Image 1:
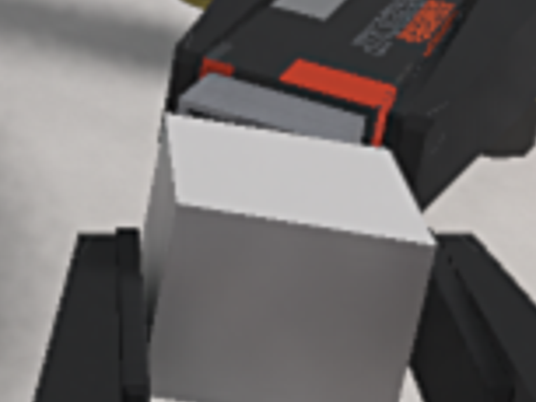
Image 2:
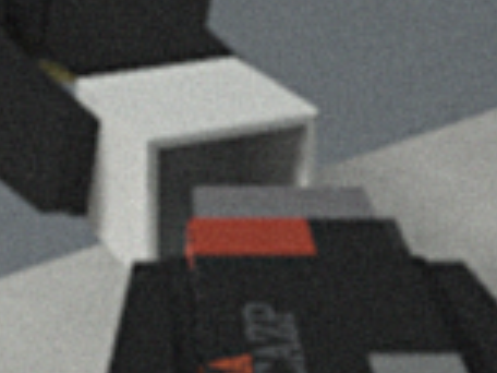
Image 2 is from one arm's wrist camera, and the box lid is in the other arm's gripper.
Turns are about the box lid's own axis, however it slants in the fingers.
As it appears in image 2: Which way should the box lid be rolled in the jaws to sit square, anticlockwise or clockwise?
clockwise
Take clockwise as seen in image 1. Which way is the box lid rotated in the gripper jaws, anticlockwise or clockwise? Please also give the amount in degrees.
clockwise, 10 deg
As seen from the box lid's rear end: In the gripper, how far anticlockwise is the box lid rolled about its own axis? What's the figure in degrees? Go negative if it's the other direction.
-10
